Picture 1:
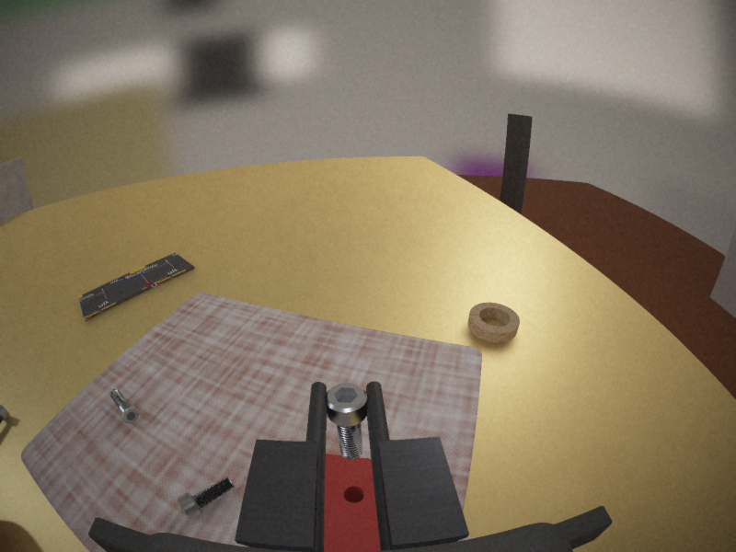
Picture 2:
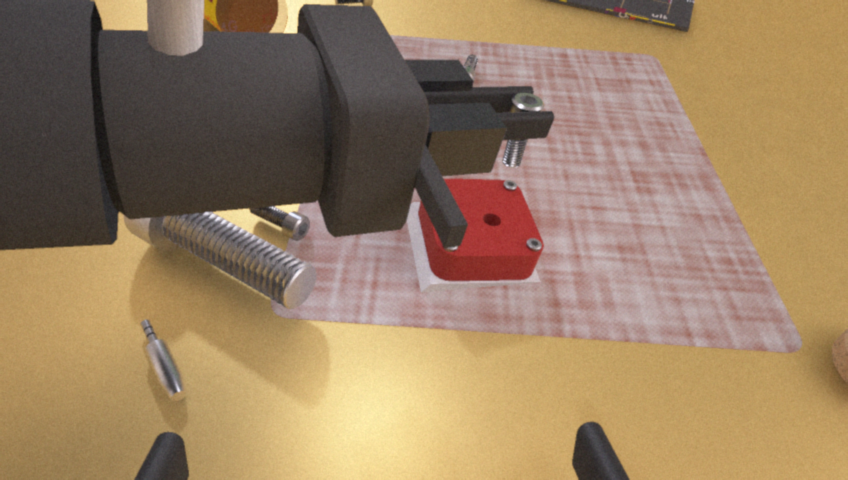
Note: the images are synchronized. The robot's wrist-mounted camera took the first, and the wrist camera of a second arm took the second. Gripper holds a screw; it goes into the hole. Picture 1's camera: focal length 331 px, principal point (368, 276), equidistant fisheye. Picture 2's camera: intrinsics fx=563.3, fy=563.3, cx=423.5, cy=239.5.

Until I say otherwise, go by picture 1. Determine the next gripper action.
It's lined up and straight, so guide it straight in.
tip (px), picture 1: (351, 451)
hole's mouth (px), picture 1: (354, 494)
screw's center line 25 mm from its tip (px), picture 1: (346, 404)
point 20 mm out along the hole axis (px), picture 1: (352, 469)
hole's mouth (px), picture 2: (492, 219)
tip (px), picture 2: (511, 162)
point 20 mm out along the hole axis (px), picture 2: (503, 185)
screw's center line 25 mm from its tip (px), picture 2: (526, 109)
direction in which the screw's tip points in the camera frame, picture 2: [-0.13, 0.72, 0.68]
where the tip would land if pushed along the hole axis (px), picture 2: (492, 219)
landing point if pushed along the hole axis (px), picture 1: (354, 494)
